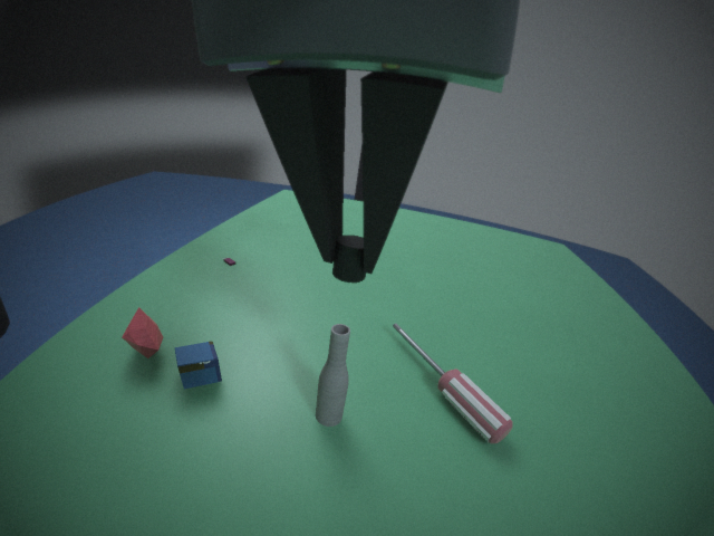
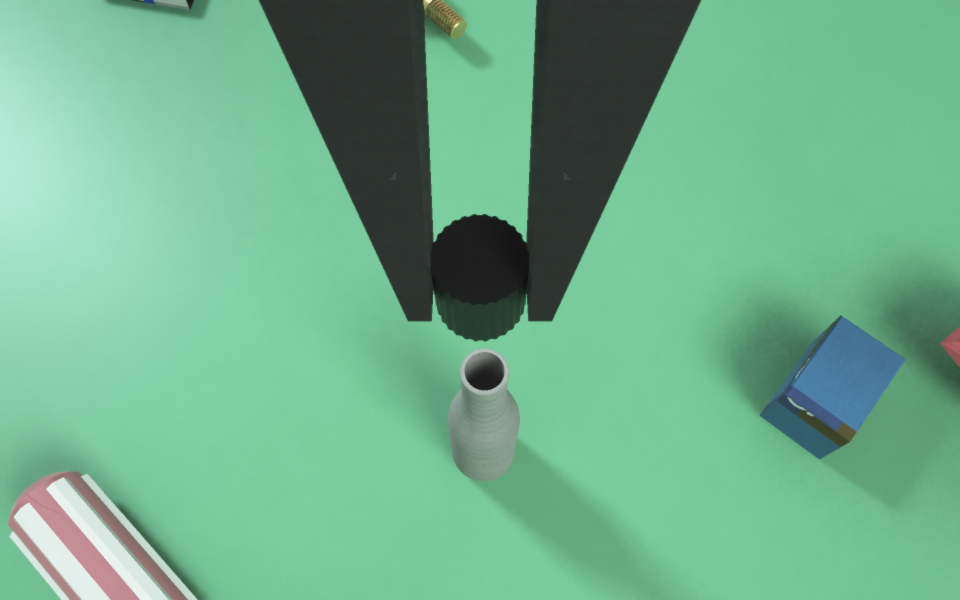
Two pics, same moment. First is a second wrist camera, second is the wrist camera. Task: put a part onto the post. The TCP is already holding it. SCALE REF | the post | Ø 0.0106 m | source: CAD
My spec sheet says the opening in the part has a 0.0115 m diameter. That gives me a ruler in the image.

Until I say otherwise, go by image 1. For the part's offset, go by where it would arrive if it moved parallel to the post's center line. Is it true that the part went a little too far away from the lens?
No
